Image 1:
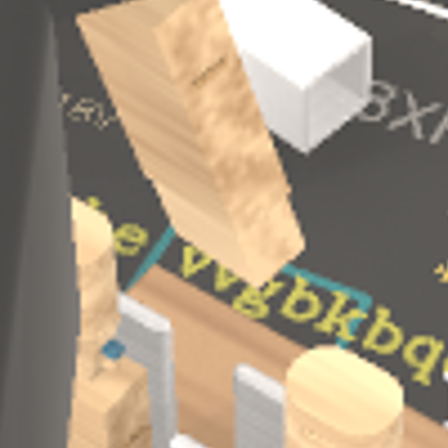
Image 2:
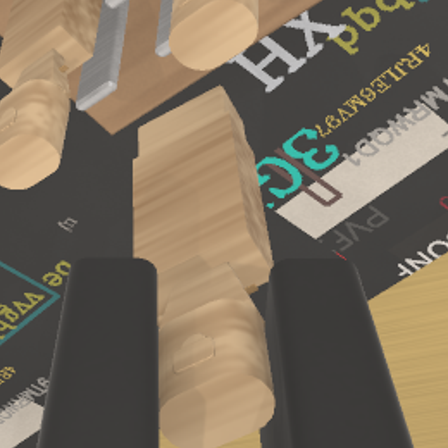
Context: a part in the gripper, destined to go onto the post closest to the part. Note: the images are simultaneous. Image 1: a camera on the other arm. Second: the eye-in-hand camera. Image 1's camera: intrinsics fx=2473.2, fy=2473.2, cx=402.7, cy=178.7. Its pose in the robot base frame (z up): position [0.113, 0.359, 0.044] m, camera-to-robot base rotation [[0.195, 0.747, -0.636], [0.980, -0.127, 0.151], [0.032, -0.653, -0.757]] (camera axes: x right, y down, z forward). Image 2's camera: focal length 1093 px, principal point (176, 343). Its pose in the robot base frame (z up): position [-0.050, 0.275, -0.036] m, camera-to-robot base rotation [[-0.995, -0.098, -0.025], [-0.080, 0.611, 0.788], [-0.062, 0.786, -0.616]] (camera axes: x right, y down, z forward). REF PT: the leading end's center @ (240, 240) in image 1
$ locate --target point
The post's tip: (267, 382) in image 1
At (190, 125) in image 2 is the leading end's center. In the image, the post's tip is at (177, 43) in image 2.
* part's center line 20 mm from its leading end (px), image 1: (188, 113)
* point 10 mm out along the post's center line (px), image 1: (266, 328)
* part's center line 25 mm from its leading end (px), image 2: (198, 217)
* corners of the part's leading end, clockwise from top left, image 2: (136, 127), (221, 83), (244, 123), (161, 165)
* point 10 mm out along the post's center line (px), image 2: (173, 83)
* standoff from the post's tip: 21.9 mm
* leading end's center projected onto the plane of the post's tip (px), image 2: (197, 34)
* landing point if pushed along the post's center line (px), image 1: (243, 362)

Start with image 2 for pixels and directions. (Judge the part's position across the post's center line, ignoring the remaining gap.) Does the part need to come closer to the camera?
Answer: No.

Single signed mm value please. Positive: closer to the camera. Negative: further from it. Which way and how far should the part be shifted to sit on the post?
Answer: -2.1

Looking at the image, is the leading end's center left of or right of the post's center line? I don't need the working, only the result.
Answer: right

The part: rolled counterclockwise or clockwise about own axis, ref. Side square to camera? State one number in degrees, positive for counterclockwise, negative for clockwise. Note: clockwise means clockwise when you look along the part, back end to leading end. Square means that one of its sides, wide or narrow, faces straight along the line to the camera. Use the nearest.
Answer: 24

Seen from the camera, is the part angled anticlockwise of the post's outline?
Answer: No

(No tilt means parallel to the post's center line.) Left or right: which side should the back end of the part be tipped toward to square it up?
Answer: Left

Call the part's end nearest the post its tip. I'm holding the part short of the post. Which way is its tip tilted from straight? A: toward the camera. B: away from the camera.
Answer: B

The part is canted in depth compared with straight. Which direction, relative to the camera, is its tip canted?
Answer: Away from the camera

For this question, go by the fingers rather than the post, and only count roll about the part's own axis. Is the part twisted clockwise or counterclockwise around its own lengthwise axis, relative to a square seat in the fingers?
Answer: counterclockwise

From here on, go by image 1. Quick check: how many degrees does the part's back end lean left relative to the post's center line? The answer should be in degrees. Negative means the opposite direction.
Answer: 14
